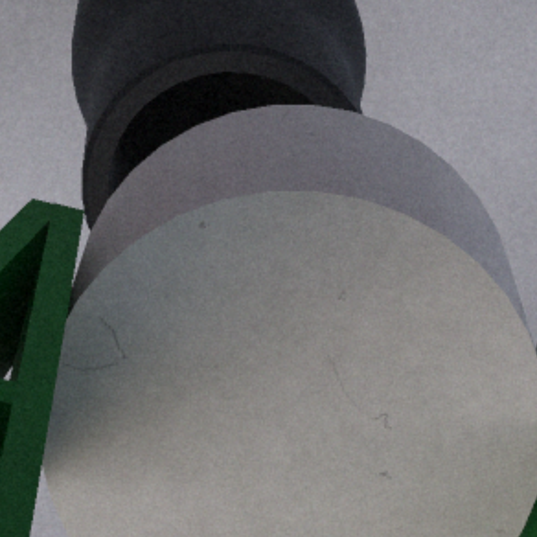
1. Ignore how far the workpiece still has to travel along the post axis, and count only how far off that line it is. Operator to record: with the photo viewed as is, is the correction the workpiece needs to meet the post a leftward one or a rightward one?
Leftward
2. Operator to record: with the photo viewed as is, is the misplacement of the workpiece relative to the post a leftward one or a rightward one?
Rightward
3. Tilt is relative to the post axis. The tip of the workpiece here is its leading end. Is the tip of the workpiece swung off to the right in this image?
Yes.
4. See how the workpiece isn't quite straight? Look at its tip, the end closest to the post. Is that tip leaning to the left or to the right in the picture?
Right
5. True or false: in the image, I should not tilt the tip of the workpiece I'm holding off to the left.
False
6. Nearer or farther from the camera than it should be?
farther
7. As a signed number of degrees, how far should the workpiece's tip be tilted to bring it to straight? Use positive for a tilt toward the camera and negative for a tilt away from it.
+3°
